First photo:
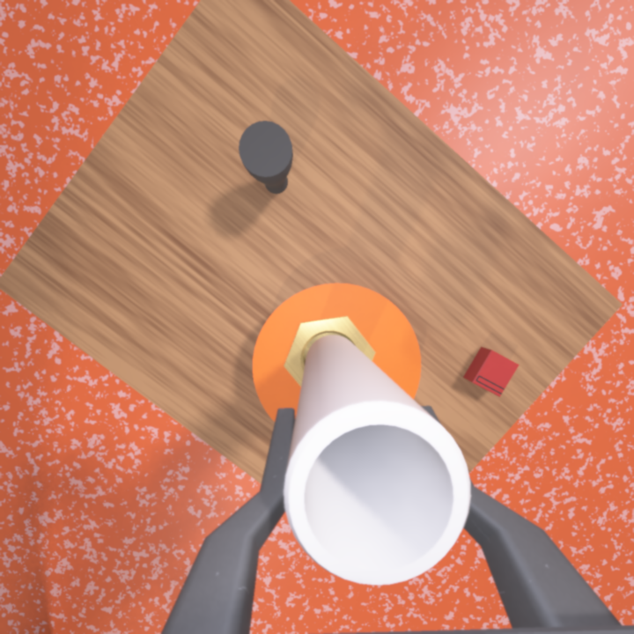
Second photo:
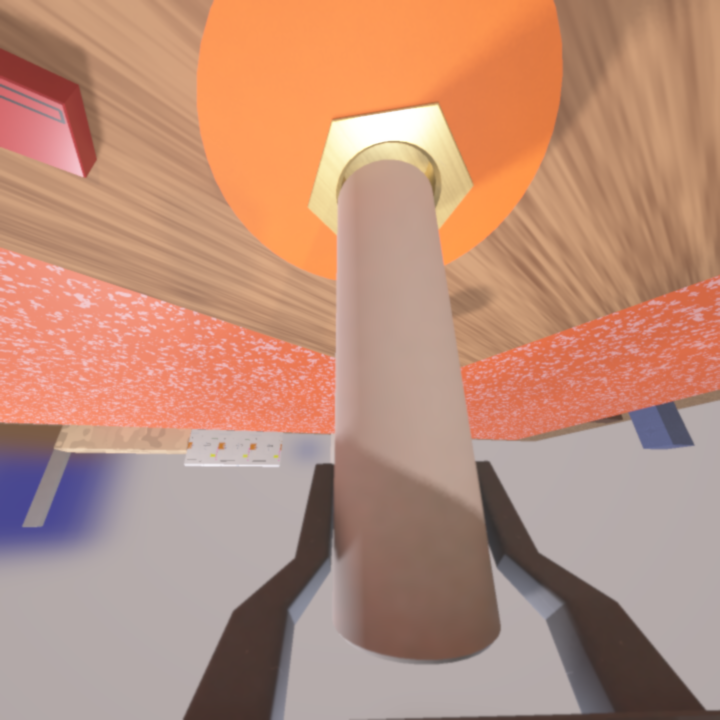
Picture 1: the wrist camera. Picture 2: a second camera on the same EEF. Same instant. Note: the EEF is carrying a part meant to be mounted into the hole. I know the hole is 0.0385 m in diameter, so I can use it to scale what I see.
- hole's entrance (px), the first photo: (329, 359)
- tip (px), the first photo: (332, 361)
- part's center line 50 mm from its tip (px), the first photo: (339, 381)
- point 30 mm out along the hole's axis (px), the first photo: (332, 371)
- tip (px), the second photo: (384, 206)
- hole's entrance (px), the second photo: (388, 197)
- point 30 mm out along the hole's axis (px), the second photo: (392, 252)
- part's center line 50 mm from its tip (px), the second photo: (392, 315)
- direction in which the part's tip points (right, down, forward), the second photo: [-0.02, -0.93, 0.38]
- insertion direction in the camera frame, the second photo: [-0.02, -0.91, 0.42]
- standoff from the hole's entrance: 0.0056 m
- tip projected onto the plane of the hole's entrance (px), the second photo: (384, 197)
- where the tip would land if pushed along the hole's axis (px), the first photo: (332, 359)
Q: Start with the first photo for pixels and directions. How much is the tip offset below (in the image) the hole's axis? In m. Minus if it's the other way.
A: 0.0000
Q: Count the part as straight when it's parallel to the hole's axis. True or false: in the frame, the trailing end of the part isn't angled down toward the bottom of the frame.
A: True
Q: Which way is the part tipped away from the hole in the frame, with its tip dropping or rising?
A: dropping
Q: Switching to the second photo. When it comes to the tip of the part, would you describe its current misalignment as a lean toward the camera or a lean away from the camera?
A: Toward
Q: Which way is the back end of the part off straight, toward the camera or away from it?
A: Away from the camera, by 3°.
